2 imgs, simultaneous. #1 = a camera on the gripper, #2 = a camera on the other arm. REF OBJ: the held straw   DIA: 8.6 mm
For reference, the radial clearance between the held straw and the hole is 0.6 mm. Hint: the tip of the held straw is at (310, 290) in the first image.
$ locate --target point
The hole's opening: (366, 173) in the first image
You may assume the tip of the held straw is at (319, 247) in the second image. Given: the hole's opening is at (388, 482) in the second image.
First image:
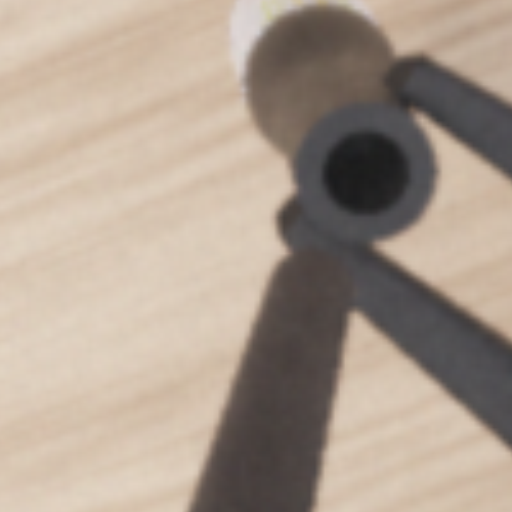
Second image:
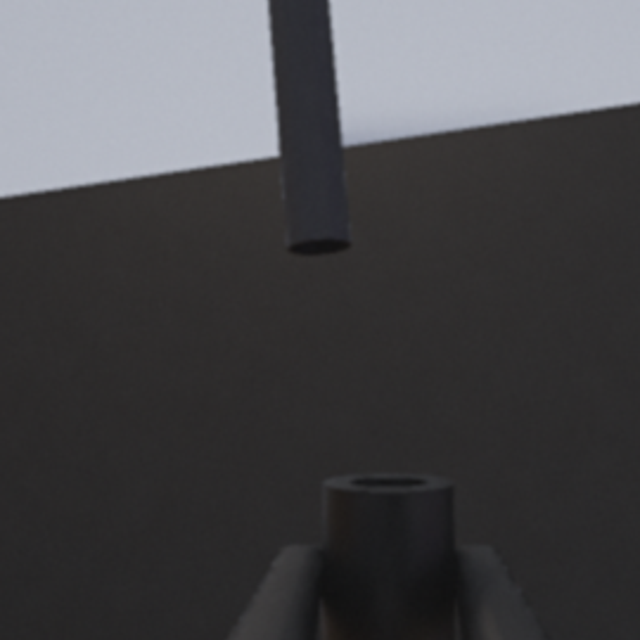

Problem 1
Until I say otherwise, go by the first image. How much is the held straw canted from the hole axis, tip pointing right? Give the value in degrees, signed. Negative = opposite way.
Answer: 9
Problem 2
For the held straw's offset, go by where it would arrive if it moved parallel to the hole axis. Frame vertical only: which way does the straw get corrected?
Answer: Toward the top
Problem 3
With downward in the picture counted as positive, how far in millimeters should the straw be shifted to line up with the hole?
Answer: -5 mm
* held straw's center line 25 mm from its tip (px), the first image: (288, 373)
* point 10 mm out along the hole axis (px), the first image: (375, 193)
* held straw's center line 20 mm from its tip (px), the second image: (307, 104)
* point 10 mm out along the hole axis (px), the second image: (388, 402)
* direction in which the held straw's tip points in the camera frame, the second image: [0.10, 0.98, -0.18]
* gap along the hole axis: 30 mm
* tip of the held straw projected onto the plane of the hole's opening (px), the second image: (318, 478)
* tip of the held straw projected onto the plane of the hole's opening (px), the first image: (289, 216)
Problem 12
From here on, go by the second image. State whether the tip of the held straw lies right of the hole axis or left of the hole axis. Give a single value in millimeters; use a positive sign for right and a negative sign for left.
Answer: -9
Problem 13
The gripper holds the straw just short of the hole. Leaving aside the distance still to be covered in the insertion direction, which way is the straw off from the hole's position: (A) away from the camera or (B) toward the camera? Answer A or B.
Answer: A
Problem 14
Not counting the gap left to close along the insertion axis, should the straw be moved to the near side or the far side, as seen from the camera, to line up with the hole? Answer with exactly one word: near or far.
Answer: near
